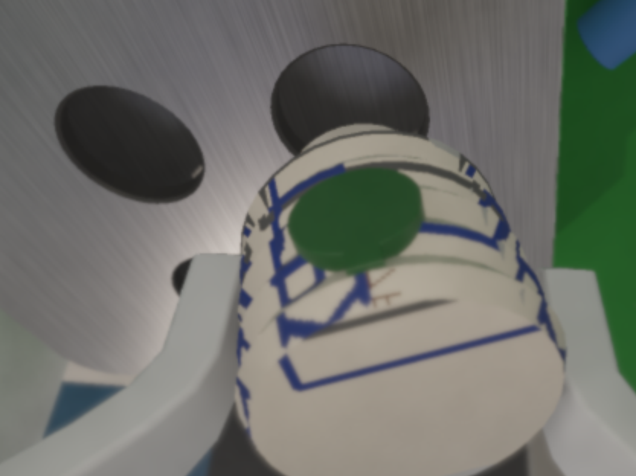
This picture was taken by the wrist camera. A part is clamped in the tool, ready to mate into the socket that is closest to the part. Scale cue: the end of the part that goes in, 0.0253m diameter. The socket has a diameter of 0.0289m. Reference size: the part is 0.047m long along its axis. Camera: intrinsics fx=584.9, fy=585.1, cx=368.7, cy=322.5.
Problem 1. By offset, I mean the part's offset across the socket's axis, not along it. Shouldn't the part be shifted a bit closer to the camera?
No
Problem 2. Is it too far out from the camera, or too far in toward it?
Too far in toward the camera, 1.7 mm.
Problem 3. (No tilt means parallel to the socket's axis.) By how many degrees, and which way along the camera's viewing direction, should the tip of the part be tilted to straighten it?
12° toward the camera
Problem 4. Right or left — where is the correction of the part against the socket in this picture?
Left
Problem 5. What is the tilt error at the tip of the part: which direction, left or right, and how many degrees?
Left, 11°
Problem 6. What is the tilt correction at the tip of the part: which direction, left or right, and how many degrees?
Right, 11°
